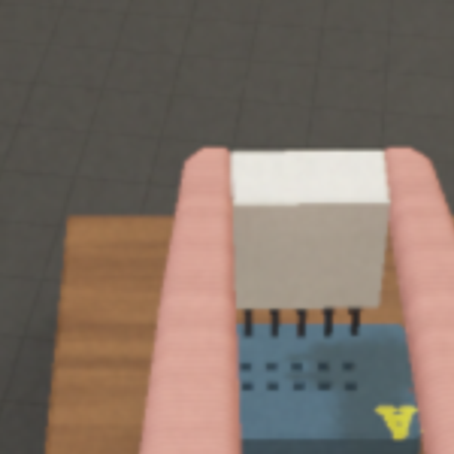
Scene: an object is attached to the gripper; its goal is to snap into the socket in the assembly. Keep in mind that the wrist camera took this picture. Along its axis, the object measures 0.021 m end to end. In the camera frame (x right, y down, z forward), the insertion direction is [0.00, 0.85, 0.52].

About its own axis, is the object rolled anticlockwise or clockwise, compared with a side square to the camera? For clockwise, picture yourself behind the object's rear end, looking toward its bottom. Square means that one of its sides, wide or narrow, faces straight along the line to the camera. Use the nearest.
Anticlockwise
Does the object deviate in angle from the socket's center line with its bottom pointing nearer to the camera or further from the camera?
Further
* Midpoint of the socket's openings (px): (297, 375)
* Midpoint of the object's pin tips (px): (300, 322)
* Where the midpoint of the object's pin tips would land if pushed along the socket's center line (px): (297, 375)
